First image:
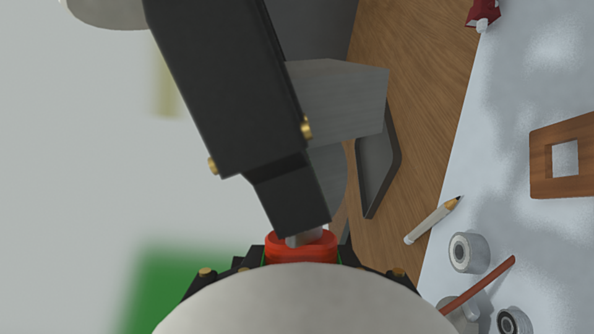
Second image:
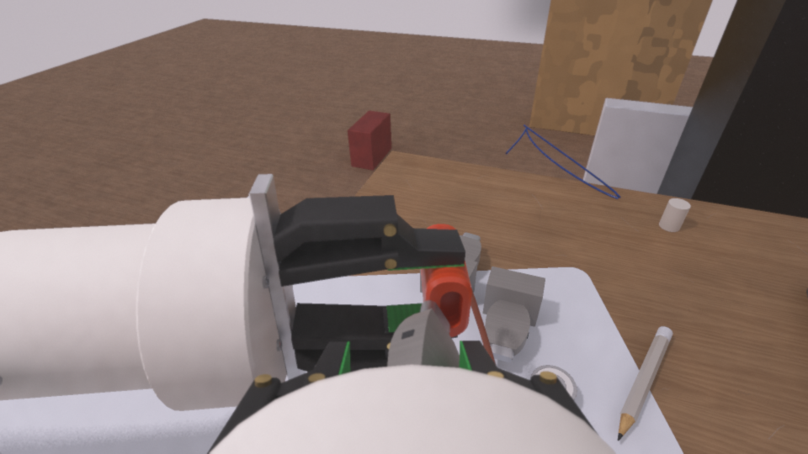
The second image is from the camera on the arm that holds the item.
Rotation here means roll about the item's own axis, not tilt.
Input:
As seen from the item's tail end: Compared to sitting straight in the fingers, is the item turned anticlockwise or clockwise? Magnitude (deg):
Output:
Anticlockwise, 30°
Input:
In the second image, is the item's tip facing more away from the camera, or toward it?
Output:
Away
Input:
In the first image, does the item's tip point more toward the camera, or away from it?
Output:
Away
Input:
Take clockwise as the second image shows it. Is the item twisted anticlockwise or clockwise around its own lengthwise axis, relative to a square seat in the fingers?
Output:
Anticlockwise
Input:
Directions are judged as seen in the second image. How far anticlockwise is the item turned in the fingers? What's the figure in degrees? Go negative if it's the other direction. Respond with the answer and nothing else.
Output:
30
